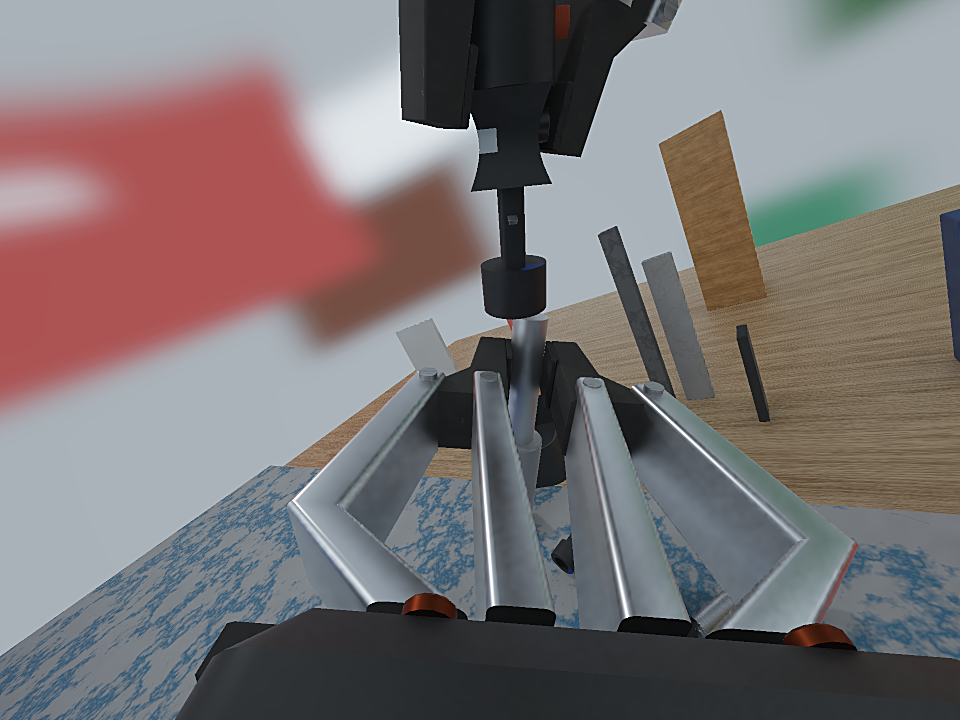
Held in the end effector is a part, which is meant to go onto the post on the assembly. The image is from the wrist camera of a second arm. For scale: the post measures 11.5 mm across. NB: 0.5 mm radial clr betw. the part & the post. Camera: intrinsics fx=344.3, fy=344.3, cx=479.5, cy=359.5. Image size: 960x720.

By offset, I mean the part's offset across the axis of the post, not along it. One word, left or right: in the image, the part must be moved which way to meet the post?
right
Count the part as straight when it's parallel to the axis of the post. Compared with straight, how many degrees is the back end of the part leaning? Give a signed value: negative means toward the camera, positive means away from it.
-8°
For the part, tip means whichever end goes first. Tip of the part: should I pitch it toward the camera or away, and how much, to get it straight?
Toward, 8°
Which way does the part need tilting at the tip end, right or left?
Left
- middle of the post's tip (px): (530, 315)
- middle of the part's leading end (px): (515, 307)
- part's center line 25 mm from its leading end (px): (511, 226)
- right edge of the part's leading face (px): (546, 306)
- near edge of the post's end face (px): (530, 320)
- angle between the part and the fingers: 15°
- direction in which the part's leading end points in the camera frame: [0.09, 0.87, 0.49]
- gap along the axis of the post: 2.3 mm
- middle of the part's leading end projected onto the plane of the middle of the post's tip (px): (514, 314)
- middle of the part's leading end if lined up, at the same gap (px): (531, 308)
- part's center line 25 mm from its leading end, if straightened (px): (522, 225)
